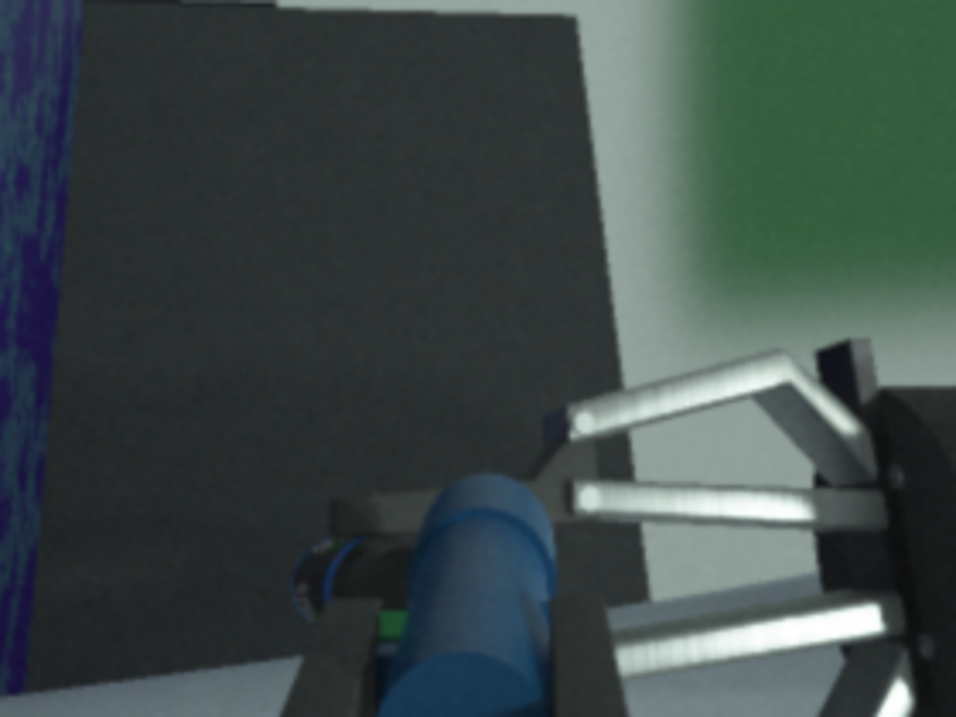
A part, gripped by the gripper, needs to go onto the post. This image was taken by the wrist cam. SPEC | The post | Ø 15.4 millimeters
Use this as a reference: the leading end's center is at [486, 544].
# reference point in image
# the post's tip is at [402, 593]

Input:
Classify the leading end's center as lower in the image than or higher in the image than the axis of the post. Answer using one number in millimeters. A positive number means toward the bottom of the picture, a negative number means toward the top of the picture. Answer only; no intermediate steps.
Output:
-8

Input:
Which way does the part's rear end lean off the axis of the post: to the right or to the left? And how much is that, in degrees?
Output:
14 deg left

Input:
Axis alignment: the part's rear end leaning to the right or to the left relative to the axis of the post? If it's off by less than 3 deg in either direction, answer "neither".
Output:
left

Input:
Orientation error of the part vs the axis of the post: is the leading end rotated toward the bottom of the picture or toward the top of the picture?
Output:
up
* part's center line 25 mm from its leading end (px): [480, 594]
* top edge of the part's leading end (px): [486, 473]

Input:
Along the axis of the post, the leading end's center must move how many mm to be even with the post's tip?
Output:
Hard to tell from nearly end-on: roughly 3 to 27 mm. A look from the side would settle it.
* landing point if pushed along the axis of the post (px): [471, 545]
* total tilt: 22 deg
